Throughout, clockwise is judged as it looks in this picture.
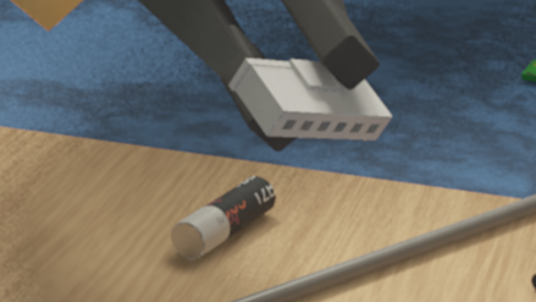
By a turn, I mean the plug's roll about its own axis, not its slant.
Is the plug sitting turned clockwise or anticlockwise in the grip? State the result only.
anticlockwise
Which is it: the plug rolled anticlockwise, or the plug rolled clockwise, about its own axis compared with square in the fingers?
anticlockwise
